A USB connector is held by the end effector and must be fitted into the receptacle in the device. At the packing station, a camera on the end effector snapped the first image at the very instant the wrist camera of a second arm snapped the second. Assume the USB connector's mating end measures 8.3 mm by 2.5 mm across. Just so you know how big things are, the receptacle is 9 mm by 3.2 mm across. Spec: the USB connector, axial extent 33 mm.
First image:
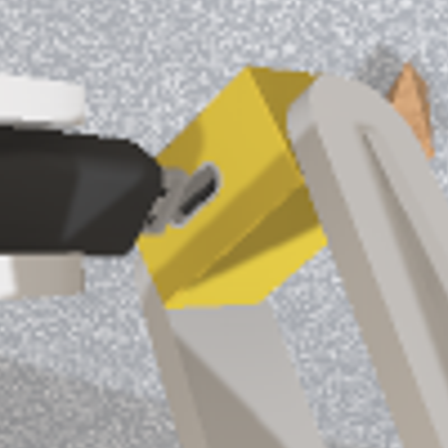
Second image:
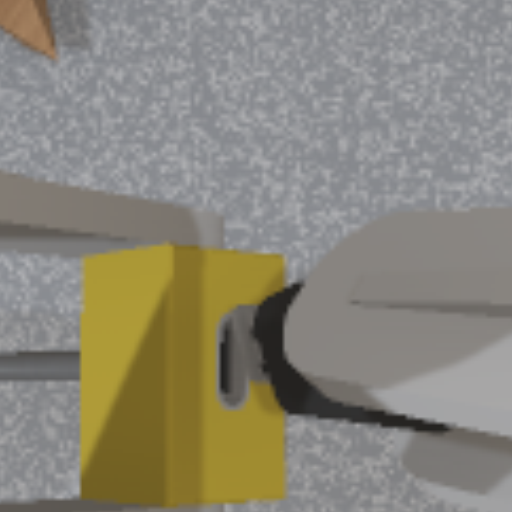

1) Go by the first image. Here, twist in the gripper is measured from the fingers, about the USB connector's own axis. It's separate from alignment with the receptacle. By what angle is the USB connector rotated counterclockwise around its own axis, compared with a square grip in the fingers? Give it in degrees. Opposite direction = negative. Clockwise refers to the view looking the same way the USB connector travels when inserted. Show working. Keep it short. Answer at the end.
Across its tip, its midline runs from (155, 234) to (185, 170)
Square in the fingers, that would run from (169, 239) to (171, 166)
So it's rolled about 31° clockwise
Answer: -31

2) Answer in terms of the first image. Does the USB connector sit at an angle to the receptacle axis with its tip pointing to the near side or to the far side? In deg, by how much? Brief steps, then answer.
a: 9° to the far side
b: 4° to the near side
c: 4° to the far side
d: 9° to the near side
If it were straight, the USB connector would be seen about 47° from end-on
It's seen about 43° from end-on
Its back end leans 47 - 43 = 4° to the near side, so its tip points to the far side
Answer: c

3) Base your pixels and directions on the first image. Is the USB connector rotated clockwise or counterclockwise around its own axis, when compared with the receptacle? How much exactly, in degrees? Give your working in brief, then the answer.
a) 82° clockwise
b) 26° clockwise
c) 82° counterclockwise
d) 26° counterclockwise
Across its tip, its midline runs from (155, 234) to (185, 170)
Matched to the receptacle, that would run from (147, 222) to (193, 182)
So it's rolled about 26° counterclockwise
Answer: d
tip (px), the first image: (170, 202)
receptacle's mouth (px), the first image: (193, 195)
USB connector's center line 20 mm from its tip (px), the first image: (37, 191)
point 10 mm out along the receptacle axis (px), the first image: (126, 194)
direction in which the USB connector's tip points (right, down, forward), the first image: [0.55, 0.05, 0.83]
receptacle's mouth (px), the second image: (232, 361)
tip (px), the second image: (247, 343)
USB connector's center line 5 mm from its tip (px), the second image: (279, 346)
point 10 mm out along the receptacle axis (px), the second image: (298, 358)
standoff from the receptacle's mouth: 2.1 mm
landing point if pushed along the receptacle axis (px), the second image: (233, 344)
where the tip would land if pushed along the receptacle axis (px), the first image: (183, 202)
